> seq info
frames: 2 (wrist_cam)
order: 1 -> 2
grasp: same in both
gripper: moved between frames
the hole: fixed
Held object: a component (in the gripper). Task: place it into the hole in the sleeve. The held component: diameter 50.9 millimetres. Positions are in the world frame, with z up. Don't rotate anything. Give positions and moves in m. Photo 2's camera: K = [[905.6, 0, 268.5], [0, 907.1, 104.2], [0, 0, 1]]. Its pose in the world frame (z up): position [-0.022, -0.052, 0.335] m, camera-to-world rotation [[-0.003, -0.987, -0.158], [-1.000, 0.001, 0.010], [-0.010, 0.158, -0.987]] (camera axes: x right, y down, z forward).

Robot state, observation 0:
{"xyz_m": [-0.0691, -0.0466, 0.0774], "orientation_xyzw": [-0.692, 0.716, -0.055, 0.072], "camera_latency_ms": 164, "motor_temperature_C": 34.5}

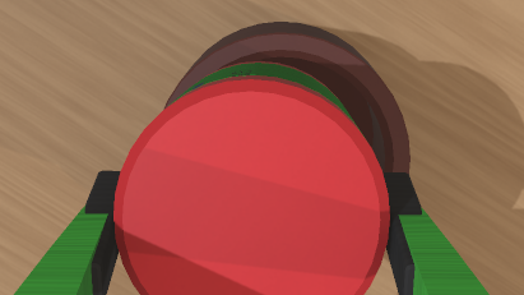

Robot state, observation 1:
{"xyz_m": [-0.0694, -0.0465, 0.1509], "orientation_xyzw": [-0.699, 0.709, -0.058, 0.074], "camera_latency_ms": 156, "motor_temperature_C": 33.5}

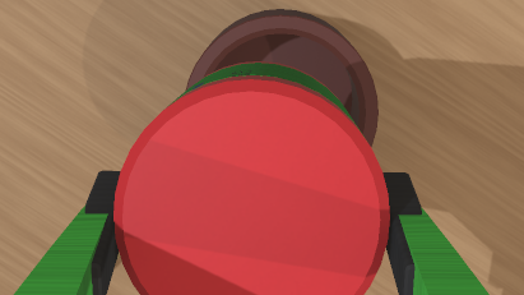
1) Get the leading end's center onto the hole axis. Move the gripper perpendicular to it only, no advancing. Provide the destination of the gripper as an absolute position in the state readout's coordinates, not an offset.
[-0.0698, -0.0521, 0.1509]
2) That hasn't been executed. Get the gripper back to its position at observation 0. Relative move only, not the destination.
[0.0003, -0.0001, -0.0735]
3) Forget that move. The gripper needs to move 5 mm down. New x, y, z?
[-0.0694, -0.0465, 0.1459]
